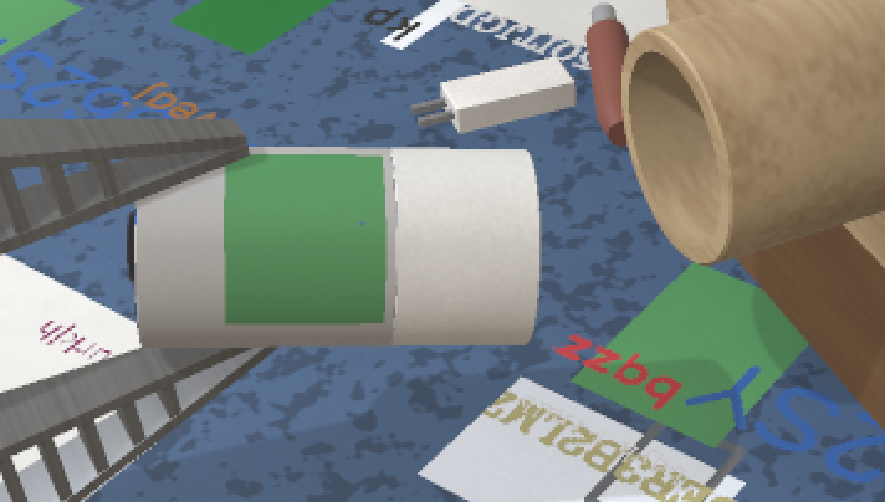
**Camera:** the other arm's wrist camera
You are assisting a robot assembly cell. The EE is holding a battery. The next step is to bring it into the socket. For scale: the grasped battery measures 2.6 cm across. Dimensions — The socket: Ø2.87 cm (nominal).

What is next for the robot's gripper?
Tilt the battery's rear end 16 degrees down in the image and 8 degrees toward the camera, pivoting on its tip. Shift the battery 7 mm up in the image and 8 mm away from the camera. Then slide it straight in.
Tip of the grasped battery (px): [527, 247]
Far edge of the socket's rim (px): [638, 161]
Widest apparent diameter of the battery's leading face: 195 px
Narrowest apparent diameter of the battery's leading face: 30 px
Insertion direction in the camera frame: [0.90, -0.28, 0.32]
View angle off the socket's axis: 68 degrees
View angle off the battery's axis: 81 degrees
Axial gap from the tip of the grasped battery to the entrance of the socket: 27 mm
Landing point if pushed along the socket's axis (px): [709, 192]
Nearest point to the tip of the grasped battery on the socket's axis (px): [495, 201]
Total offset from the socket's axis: 11 mm
